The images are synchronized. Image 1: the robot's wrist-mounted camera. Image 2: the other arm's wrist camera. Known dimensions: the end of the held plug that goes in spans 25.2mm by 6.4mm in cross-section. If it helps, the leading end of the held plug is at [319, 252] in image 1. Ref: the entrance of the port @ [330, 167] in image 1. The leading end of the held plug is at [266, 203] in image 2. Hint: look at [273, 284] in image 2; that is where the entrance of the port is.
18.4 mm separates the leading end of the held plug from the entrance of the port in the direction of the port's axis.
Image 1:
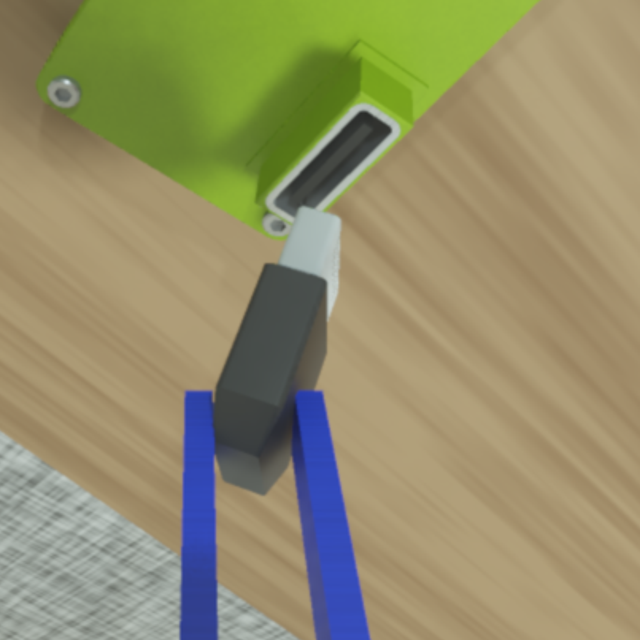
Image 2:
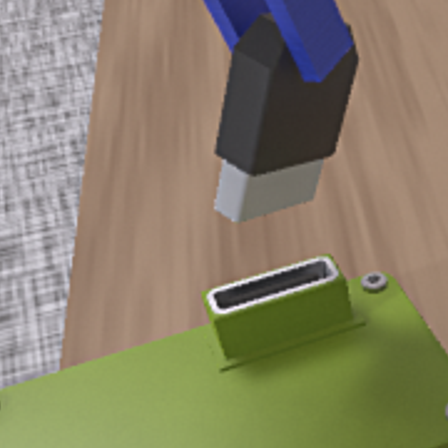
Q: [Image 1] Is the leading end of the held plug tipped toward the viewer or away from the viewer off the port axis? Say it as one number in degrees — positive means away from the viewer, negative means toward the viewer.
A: -20
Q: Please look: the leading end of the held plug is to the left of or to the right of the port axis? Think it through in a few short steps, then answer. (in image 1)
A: Leading end at [319, 252], port at [330, 167]
Gap along the axis ≈ 18.4 mm
Pushed straight in, it lands at [325, 181]
Its miss has a component of 3.7 px to the left
Scale that way ≈ 5.92 px/mm
Offset = 3.7 / 5.92 = 0.6 mm
Answer: Left
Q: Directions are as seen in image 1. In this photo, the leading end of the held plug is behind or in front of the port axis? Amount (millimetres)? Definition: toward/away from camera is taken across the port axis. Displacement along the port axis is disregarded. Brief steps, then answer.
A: Image 1: leading end at [319, 252], port at [330, 167]
Image 2: leading end at [266, 203], port at [273, 284]
Let g be the gap along the axis, d the offset away from image 1's camera, and s the offset to the right in image 1
s ≈ -0.6 mm
In image 1 it looks 13.3 mm out along the axis: 0.59 g + 0.8 d = 13.3
In image 2 it looks 2.6 mm across the axis (right is positive): 0.73 d - 0.68 s = 2.6
Solving: g = 18.5 mm, d = 3.0 mm
Answer: Behind, 3.0 mm
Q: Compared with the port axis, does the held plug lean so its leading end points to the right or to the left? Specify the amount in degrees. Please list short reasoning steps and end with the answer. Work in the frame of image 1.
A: Leading end at [319, 252]
30 mm back along its center line: [255, 427]
If it were straight, that would be at [307, 402]
The difference has a component of 52.3 px to the left
At about 7.36 px/mm, that's 52.3 / 7.36 = 7.1 mm
Its back end leans asin(7.1 / 30) = 14° that way, so its leading end points to the right
Answer: Right, 14°
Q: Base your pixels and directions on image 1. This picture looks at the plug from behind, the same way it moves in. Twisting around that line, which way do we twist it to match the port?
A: Clockwise.
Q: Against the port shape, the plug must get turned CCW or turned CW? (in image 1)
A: CW
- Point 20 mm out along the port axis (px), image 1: [324, 245]
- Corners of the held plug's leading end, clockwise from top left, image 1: [298, 204], [341, 215], [338, 293], [301, 283]
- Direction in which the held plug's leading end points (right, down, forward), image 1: [0.37, -0.81, 0.46]
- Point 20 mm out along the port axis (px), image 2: [252, 203]
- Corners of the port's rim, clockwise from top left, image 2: [211, 293], [324, 259], [334, 275], [219, 311]
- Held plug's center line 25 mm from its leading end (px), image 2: [293, 82]
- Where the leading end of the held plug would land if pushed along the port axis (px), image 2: [284, 277]
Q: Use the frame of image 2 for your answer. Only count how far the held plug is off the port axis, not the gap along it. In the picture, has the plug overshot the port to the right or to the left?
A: It has overshot to the right.
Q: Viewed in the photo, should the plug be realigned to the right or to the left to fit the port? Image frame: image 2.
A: Left
